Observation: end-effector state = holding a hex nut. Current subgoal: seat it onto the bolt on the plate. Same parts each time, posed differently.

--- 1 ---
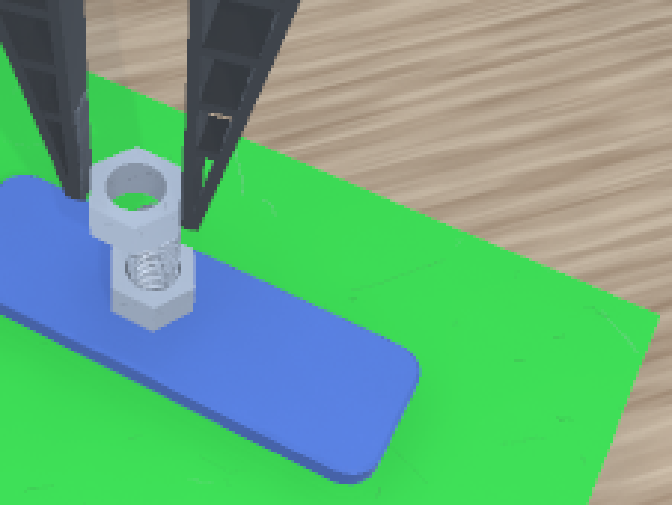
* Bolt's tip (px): (155, 223)

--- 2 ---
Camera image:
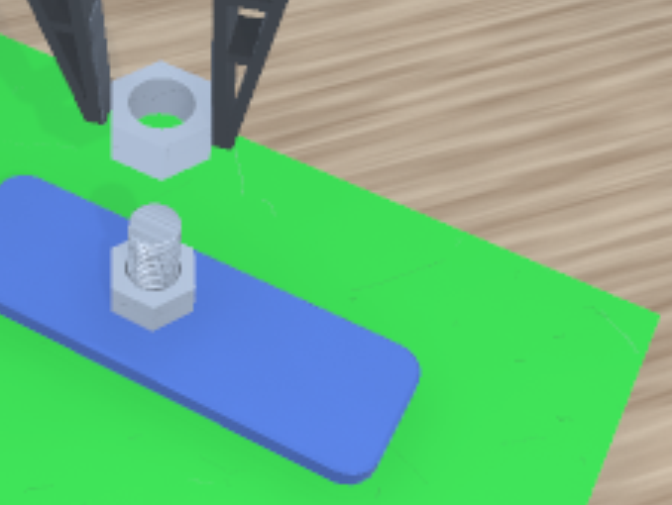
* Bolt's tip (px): (155, 223)

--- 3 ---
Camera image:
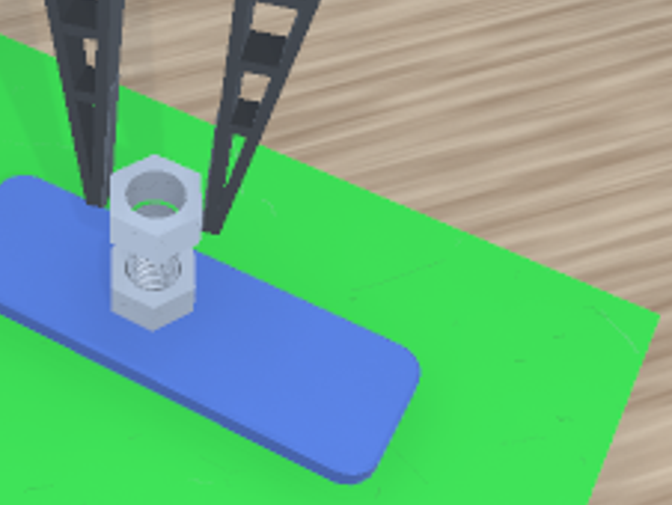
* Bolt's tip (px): (155, 223)
